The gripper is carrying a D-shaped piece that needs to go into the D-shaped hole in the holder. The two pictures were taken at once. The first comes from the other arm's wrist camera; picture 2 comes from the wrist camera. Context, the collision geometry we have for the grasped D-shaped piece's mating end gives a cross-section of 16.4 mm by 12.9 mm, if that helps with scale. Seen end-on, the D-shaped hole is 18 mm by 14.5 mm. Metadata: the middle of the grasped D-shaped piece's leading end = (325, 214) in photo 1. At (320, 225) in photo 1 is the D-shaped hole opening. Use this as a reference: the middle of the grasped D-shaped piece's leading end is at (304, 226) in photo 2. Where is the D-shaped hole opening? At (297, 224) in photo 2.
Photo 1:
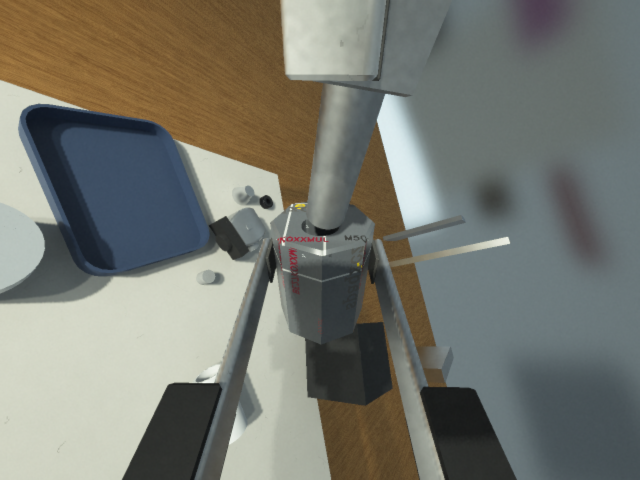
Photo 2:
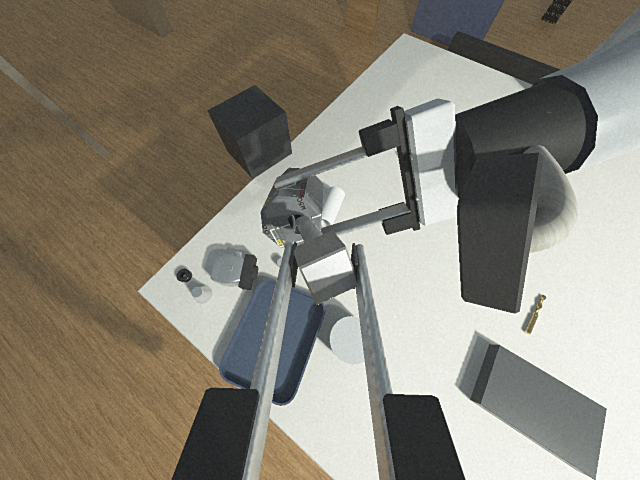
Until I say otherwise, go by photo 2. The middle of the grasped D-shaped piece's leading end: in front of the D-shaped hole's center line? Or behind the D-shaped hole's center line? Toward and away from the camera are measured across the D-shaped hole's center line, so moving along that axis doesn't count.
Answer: In front
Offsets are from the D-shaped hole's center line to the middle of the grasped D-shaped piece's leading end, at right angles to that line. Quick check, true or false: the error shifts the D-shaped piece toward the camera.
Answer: True
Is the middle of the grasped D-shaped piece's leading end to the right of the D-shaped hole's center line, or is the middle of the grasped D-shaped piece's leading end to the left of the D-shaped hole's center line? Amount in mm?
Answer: Right, 5.3 mm
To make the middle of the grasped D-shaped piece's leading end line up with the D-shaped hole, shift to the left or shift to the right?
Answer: Left
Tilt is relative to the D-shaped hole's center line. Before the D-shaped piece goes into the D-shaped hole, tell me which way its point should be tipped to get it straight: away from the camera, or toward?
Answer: Toward
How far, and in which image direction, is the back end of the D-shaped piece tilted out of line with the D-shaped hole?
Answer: 12° to the right
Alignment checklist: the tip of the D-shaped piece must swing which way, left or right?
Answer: right
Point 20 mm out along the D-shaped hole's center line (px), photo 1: (320, 185)
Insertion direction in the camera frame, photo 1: [0.00, 0.82, 0.57]
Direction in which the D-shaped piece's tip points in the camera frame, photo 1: [-0.13, 0.59, 0.80]
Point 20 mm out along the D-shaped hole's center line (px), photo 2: (294, 239)
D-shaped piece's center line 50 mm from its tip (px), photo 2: (318, 254)
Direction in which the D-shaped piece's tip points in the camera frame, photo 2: [-0.22, -0.36, 0.91]
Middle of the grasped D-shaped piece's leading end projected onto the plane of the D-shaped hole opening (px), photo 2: (305, 219)
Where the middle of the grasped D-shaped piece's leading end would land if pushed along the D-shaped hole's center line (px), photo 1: (325, 234)
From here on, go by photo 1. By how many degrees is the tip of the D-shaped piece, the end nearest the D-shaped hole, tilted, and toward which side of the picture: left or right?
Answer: 8° to the left
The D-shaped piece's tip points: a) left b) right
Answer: a
